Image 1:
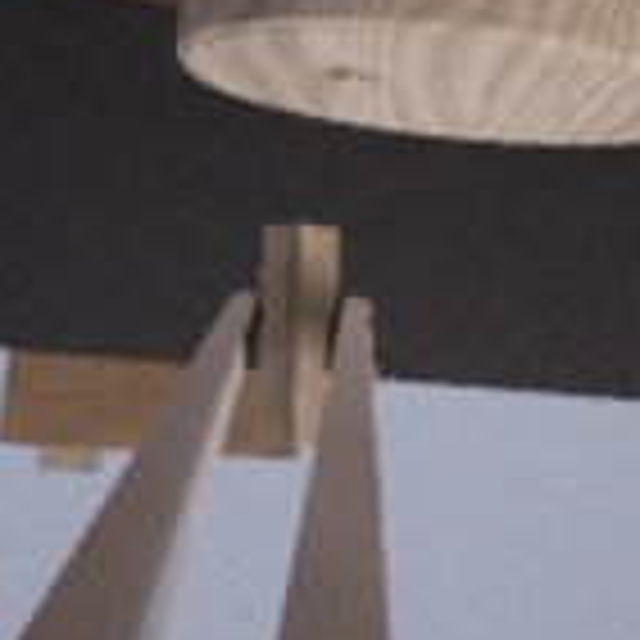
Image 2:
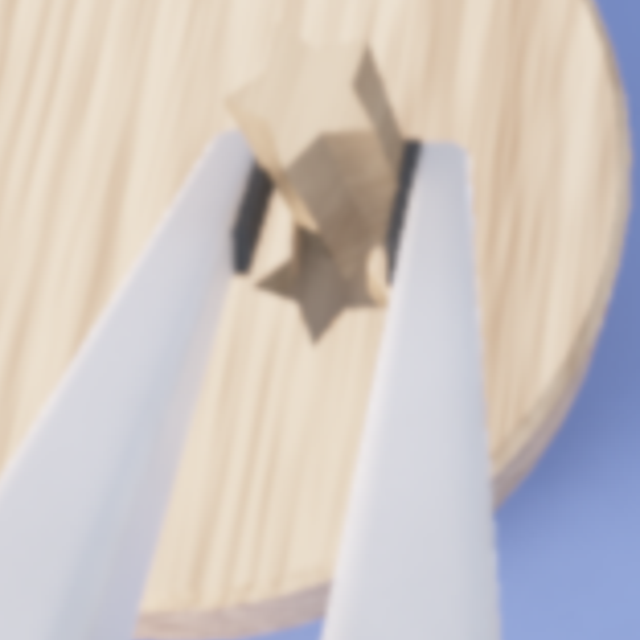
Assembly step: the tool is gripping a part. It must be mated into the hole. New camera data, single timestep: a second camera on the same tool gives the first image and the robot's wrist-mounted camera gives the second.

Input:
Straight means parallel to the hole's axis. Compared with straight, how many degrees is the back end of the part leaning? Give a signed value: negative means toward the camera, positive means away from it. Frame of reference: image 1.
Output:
-4.5°

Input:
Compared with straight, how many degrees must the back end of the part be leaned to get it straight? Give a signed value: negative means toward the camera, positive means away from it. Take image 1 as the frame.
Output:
+4.5°

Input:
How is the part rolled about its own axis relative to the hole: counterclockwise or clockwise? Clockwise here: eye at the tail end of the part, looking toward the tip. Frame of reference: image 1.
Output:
clockwise

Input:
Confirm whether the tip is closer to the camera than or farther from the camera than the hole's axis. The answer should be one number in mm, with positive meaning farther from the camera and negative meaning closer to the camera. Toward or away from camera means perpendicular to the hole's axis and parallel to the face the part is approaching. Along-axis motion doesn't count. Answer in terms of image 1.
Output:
-1.6

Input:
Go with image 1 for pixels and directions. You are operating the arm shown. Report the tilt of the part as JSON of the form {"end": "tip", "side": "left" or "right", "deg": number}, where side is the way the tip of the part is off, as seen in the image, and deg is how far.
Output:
{"end": "tip", "side": "left", "deg": 4.7}
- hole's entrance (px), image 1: [350, 75]
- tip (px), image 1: [301, 228]
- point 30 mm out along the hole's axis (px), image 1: [329, 248]
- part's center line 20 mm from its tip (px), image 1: [296, 348]
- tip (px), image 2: [362, 213]
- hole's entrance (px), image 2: [327, 273]
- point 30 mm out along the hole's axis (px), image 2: [312, 177]
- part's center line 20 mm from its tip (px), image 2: [333, 150]
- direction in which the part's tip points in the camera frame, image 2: [0.07, 0.39, 0.92]
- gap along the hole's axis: 27.2 mm
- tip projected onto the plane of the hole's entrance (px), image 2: [370, 297]
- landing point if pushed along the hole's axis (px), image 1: [320, 69]
